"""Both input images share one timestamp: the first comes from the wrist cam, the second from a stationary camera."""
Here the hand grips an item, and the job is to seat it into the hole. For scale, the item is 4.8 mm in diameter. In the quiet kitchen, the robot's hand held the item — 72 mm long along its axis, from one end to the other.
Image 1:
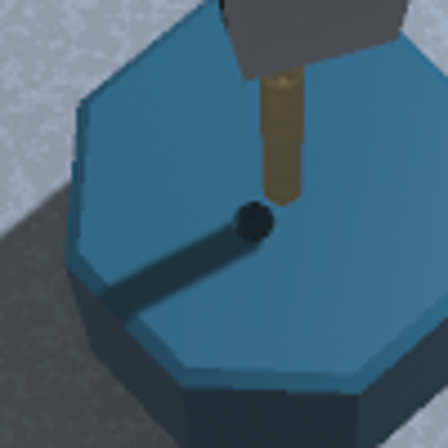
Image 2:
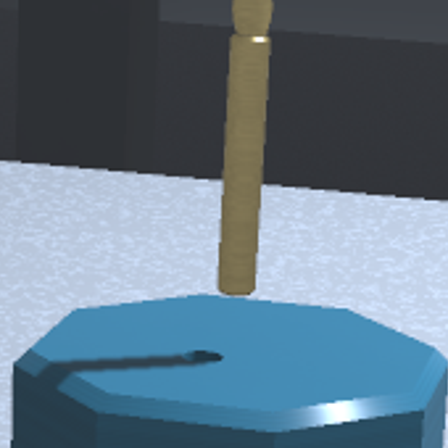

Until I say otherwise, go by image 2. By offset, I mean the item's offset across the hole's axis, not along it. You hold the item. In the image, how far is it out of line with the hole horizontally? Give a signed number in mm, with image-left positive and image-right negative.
-3.8 mm
